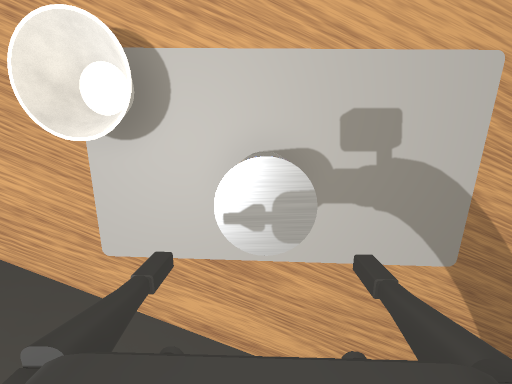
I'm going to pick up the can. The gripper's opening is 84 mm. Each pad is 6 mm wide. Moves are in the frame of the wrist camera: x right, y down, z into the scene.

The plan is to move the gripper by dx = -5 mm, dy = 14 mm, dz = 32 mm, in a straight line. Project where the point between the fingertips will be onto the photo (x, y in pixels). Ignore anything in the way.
(252, 267)

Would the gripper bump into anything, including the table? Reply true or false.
false

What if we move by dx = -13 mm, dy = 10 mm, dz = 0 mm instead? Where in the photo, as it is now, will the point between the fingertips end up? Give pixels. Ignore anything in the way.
(233, 281)

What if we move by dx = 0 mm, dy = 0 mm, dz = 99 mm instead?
(259, 226)

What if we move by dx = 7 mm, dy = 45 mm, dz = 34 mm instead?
(271, 315)

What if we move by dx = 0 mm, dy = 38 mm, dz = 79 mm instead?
(259, 276)

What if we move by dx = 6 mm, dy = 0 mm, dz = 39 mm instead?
(270, 241)

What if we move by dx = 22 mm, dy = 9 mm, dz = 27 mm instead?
(297, 261)

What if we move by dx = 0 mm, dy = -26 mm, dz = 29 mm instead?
(260, 203)

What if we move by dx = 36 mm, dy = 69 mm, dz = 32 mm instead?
(319, 355)
